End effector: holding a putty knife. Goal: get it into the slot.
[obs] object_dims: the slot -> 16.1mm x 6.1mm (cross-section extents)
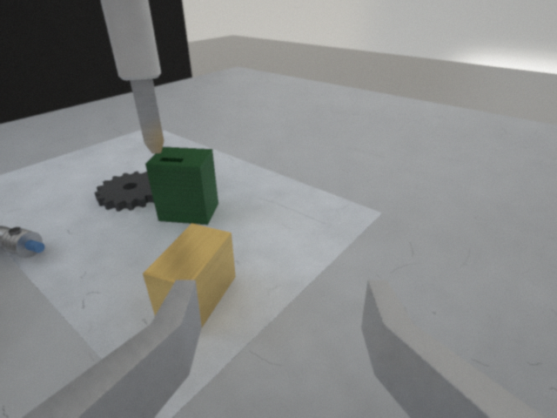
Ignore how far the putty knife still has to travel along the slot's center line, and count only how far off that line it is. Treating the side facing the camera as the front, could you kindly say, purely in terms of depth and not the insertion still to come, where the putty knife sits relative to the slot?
In front of it
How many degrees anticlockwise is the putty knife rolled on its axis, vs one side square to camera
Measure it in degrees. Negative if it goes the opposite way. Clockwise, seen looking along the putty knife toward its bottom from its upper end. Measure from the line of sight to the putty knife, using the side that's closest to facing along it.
-4.0
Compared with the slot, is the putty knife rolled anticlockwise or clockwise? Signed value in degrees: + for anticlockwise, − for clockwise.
24.0
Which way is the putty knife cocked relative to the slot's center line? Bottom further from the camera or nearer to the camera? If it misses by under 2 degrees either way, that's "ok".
ok
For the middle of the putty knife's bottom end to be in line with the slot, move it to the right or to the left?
right
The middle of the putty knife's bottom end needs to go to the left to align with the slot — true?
no
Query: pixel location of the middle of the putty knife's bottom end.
x=156, y=153
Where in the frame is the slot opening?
x=171, y=159
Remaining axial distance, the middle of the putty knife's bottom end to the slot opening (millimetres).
11 mm
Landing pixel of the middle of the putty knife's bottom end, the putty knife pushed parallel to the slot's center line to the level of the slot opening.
x=159, y=168
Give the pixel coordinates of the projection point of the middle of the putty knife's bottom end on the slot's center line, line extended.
x=168, y=144
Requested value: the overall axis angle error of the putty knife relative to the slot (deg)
0.0
